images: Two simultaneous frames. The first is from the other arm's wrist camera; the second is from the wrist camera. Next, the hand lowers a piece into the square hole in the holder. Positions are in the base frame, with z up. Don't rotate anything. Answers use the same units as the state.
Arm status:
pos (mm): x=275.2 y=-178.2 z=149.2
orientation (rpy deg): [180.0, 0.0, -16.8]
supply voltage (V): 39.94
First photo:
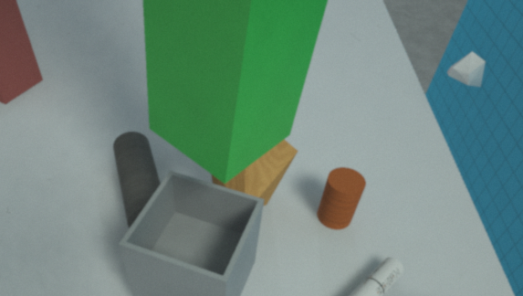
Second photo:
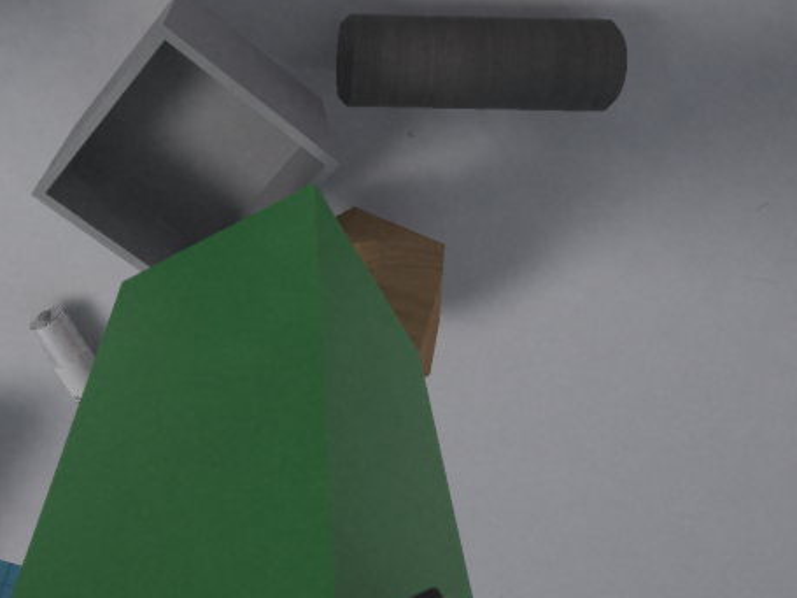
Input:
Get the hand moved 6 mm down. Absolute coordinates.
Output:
x=275.2 y=-178.2 z=143.2
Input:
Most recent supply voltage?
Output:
39.94 V
